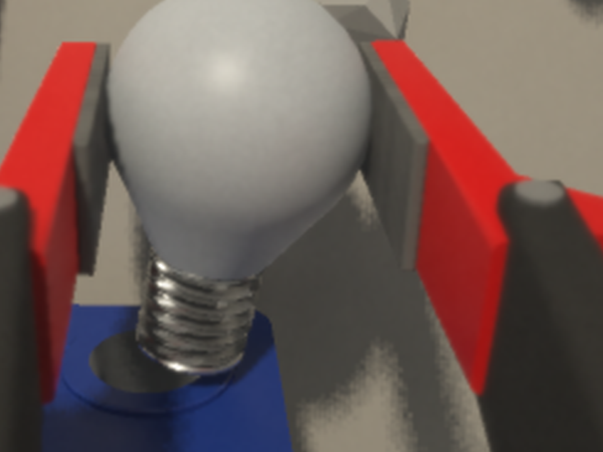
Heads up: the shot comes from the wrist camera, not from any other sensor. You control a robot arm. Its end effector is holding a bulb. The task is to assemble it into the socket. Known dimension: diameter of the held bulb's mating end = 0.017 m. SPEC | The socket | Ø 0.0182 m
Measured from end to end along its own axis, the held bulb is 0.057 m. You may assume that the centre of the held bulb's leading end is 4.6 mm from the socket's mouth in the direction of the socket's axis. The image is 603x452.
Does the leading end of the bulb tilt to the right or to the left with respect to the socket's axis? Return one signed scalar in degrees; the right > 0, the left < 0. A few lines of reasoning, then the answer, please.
Leading end at (189, 345)
50 mm back along its center line: (254, 31)
If it were straight, that would be at (191, 25)
The difference has a component of 62.7 px to the right
At about 7.53 px/mm, that's 62.7 / 7.53 = 8.3 mm
Its rear end leans asin(8.3 / 50) = 10° that way, so its leading end points to the left
So: -10

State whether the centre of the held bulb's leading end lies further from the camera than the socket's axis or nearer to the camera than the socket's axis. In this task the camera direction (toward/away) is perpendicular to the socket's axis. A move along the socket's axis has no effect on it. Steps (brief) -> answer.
Leading end at (189, 345), socket at (147, 359)
Gap along the axis ≈ 4.6 mm
Pushed straight in, it lands at (189, 369)
Its miss has a component of 10.5 px nearer to the camera
Scale that way ≈ 3.58 px/mm
Offset = 10.5 / 3.58 = 2.9 mm
So: Nearer
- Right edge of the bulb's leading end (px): (239, 351)
